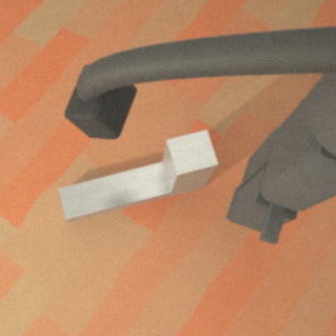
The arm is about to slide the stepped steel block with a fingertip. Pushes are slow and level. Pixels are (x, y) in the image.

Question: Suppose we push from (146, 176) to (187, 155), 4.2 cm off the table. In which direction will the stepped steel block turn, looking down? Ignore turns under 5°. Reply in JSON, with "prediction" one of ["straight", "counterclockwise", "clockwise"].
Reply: {"prediction": "straight"}
